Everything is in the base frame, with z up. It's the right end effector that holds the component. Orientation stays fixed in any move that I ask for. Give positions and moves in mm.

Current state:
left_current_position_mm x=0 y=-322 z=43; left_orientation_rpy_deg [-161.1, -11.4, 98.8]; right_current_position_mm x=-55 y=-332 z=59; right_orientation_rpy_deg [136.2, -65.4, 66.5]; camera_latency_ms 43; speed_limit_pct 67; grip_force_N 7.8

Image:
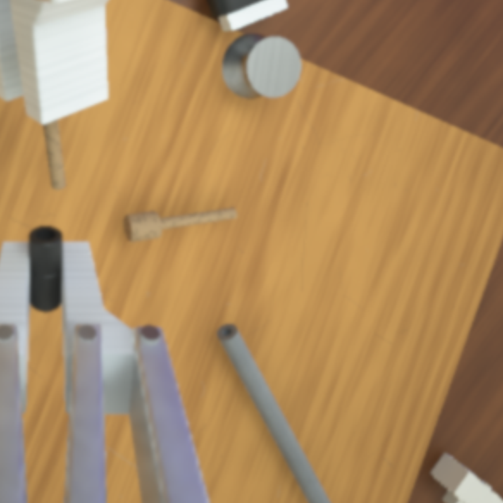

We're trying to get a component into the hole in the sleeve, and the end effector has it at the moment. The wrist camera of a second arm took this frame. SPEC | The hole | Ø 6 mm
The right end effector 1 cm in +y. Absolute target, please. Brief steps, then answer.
Now at x=-55 y=-332 z=59
Move by x=0 y=10 z=0
x: -55 + 0 = -55
y: -332 + 10 = -322
z: 59 + 0 = 59
=> x=-55 y=-322 z=59
